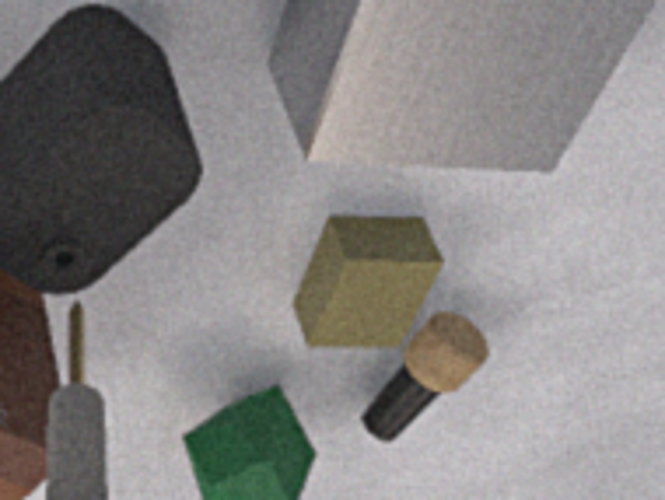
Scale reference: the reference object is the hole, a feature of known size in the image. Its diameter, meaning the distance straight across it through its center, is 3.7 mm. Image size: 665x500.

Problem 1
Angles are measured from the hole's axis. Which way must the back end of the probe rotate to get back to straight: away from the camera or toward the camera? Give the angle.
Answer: Away from the camera, 15°

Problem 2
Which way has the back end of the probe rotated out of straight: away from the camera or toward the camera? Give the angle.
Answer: Toward the camera, 15°

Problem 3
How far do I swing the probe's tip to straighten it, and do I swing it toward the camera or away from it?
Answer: 15°, toward the camera

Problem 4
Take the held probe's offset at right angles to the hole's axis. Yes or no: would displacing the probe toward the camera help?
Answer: Yes

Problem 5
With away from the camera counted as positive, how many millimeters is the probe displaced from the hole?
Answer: 1.4 mm

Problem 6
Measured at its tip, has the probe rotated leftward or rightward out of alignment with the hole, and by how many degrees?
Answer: Rightward, 6°

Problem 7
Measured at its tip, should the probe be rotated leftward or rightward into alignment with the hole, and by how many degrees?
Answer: Leftward, 6°

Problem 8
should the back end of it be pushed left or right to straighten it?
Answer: right
